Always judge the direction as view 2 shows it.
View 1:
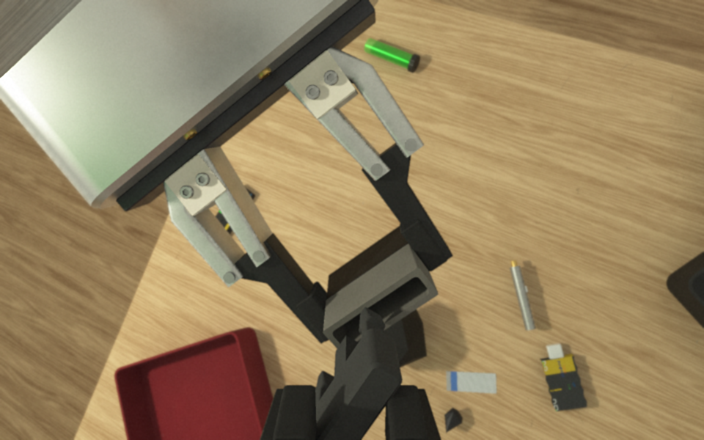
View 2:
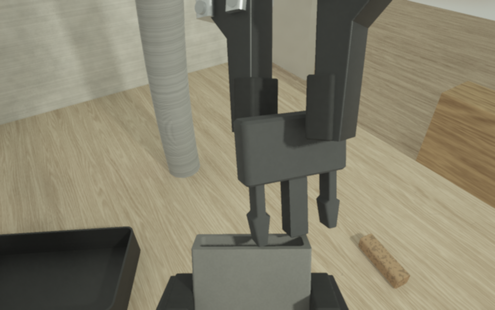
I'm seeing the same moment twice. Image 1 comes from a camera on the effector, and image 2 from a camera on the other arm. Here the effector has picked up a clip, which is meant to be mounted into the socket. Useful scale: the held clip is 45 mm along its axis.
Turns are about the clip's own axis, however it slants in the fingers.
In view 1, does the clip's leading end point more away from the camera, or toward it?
Away
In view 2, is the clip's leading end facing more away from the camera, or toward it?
Away
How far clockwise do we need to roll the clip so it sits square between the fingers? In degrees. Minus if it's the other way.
-32
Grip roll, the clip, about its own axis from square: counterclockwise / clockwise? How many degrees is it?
32° clockwise
